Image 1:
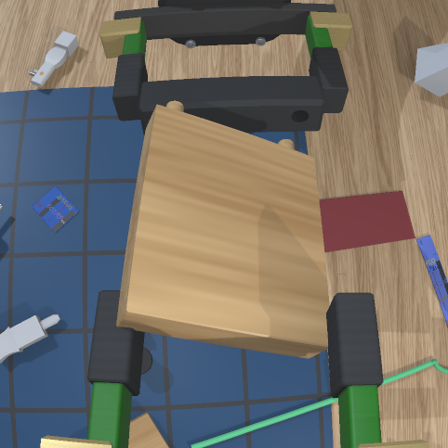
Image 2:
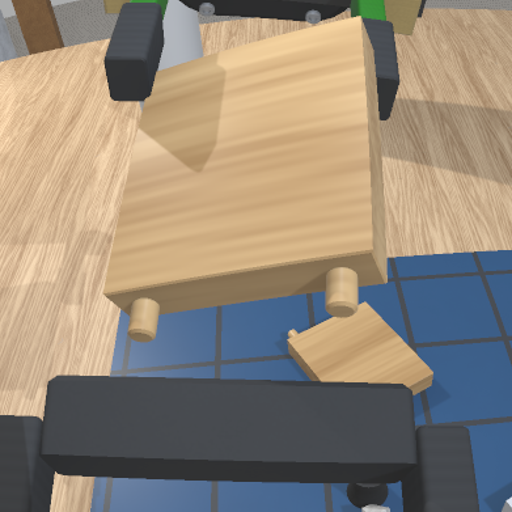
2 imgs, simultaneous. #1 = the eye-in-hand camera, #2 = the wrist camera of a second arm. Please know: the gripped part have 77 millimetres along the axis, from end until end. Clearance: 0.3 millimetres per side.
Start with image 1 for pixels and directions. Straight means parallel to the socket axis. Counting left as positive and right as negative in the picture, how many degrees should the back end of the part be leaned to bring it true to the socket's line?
-3°
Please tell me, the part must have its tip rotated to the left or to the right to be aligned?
To the left.
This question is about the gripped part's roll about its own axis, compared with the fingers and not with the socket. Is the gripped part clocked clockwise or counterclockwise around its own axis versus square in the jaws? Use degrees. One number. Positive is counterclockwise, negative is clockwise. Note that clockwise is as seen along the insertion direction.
-25
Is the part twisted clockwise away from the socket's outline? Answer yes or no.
Yes
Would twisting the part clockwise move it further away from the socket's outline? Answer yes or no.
Yes
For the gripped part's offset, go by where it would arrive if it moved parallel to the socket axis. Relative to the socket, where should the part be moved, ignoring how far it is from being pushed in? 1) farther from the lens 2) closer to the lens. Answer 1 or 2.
1
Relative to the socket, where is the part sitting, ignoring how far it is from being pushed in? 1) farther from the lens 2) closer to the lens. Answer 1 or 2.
2
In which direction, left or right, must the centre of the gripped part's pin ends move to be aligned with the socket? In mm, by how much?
right, 4.2 mm
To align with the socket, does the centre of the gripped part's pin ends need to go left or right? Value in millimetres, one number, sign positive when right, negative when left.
4.2
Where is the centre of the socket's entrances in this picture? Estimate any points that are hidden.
[243, 117]
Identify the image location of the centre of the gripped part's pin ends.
[232, 124]
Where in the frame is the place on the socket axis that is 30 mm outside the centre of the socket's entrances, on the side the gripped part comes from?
[249, 178]
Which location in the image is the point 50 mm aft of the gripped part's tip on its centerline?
[230, 248]
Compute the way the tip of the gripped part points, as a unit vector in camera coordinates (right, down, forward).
[0.02, -0.88, 0.47]
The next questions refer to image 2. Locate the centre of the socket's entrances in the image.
[208, 389]
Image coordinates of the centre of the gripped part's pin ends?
[234, 325]
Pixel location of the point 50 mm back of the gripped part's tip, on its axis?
[252, 132]
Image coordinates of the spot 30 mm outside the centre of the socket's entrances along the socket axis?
[214, 257]
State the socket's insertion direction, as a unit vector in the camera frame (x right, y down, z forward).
[-0.02, 0.94, -0.35]
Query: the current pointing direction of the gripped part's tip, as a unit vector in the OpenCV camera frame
[-0.08, 0.93, -0.35]
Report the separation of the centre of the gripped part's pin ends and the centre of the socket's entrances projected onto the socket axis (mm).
10.7 mm
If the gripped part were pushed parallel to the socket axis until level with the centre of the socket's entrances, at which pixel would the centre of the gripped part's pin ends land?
[233, 377]
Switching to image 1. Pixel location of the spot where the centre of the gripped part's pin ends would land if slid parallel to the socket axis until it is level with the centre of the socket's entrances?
[231, 104]
